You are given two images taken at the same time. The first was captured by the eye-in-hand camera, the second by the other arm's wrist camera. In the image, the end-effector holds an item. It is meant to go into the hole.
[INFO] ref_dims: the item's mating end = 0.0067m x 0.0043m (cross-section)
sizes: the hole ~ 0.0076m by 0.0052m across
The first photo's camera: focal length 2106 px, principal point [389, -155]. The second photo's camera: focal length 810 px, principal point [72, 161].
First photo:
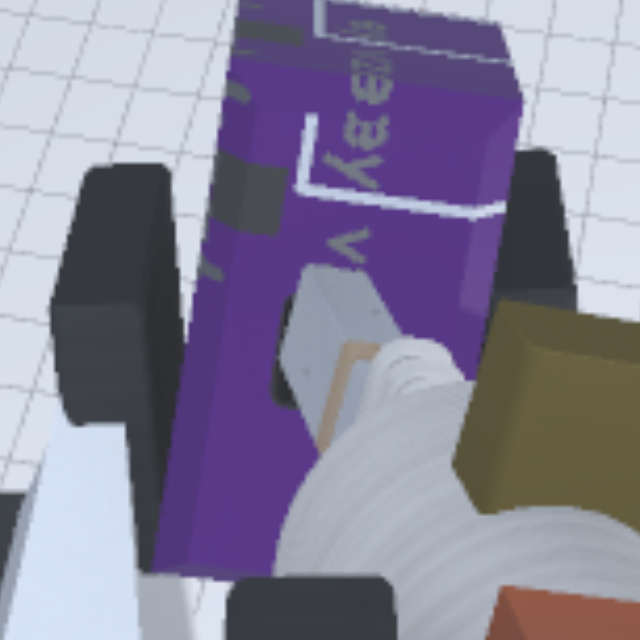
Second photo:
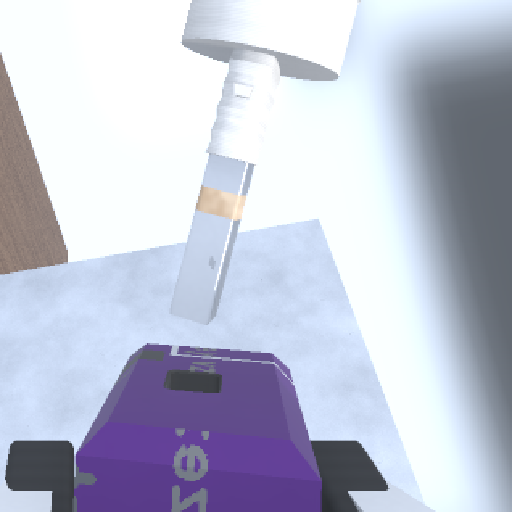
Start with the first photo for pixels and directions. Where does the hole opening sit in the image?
[319, 353]
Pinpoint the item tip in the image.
[322, 316]
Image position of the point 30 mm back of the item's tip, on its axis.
[454, 577]
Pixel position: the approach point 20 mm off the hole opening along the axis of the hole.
[319, 504]
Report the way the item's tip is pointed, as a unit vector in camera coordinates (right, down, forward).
[-0.24, -0.20, 0.95]
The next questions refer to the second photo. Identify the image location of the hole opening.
[193, 380]
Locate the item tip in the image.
[192, 315]
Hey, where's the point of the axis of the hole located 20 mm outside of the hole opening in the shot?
[200, 182]
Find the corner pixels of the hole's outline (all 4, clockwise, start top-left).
[170, 369], [220, 373], [219, 393], [164, 388]
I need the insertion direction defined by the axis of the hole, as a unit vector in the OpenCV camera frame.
[-0.04, 1.00, -0.01]
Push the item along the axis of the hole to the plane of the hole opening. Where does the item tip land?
[190, 368]
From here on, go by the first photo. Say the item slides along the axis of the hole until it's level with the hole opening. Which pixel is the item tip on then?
[322, 281]
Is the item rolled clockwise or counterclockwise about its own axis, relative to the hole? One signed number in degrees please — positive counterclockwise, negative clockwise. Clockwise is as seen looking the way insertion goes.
-6
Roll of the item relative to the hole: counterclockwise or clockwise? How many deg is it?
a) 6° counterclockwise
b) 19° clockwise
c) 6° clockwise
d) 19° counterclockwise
c
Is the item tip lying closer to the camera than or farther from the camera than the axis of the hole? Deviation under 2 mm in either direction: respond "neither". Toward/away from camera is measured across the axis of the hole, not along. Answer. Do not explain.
closer
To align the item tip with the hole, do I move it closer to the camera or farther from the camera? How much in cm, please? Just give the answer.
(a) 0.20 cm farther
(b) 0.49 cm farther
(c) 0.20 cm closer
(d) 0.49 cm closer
b
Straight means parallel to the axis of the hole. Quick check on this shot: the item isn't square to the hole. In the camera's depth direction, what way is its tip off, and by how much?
Toward the camera, 2°
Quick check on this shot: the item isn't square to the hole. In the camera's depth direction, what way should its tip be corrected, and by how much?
Away from the camera, 2°
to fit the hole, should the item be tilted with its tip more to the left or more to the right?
right
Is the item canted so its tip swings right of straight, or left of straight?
Left
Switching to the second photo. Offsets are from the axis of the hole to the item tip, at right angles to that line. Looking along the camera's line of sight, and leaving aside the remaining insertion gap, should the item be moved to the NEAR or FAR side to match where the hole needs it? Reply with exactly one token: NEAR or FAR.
NEAR
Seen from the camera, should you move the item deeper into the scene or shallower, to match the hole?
Shallower
